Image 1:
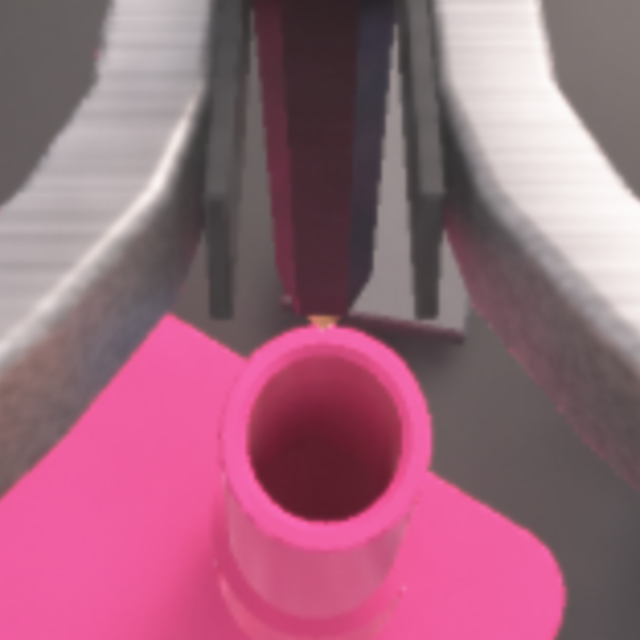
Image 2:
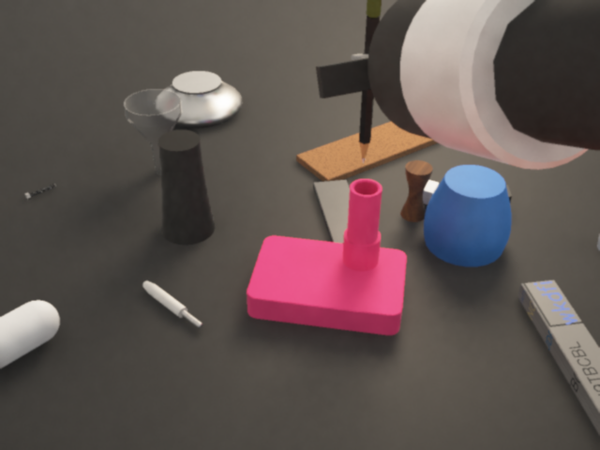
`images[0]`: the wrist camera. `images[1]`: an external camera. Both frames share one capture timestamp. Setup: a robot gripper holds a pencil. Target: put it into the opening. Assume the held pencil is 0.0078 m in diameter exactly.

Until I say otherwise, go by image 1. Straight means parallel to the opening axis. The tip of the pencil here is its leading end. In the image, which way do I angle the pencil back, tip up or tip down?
Tip down

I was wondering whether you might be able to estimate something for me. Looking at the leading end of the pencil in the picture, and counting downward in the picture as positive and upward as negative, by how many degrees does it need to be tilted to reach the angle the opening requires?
+2.5°

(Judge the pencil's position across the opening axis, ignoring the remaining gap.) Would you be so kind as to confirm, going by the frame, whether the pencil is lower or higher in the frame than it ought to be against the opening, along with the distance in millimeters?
Higher, 5.5 mm
